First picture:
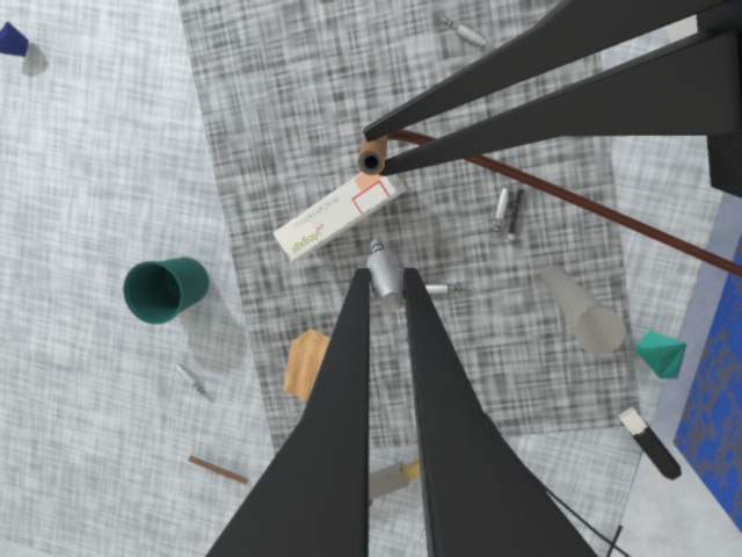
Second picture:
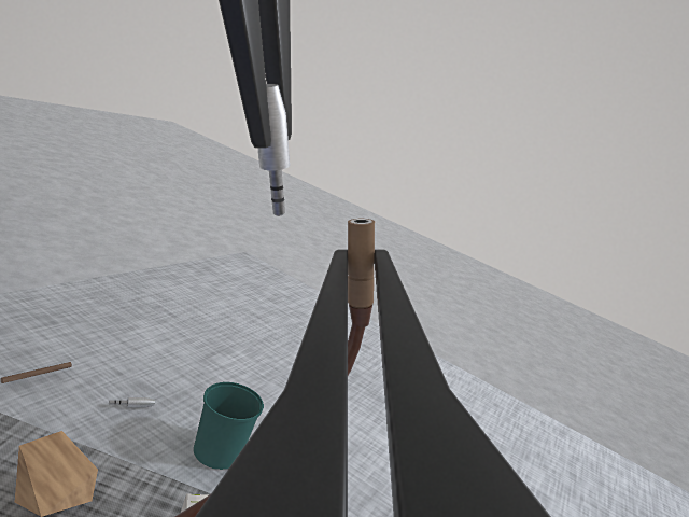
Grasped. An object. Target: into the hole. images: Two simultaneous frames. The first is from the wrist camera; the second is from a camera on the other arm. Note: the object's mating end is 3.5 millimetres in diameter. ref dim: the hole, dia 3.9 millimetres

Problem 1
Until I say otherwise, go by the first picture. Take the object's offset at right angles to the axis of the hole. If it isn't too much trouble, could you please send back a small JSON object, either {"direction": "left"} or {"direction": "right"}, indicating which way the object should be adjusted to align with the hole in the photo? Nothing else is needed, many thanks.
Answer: {"direction": "left"}
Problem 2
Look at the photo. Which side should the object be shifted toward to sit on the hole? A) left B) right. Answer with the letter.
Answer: A
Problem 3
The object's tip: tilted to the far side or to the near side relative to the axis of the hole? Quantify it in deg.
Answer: Far side, 3 deg
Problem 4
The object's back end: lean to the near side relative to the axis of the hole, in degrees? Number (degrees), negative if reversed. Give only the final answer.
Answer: 3
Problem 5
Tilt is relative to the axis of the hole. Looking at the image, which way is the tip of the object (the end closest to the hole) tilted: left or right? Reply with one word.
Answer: left
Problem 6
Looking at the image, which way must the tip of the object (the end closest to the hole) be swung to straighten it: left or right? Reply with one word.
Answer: right
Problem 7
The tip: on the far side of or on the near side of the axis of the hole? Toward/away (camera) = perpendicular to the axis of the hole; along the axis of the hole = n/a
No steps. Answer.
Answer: Far side
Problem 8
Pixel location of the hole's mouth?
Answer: (371,162)
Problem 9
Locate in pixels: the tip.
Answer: (376,243)
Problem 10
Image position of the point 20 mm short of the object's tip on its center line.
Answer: (384,274)
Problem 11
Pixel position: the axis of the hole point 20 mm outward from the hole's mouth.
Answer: (366,187)
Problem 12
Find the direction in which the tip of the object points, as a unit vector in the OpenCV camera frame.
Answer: [-0.11, -0.45, 0.89]
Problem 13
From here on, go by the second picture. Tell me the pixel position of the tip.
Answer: (279,214)
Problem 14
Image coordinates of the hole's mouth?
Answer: (361,221)
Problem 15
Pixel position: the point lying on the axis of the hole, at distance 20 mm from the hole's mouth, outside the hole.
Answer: (361,145)
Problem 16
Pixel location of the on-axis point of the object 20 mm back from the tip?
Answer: (272,143)
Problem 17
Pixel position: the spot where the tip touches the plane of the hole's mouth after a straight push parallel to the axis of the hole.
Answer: (279,215)
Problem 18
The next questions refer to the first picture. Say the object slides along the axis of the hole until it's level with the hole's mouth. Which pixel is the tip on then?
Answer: (376,243)
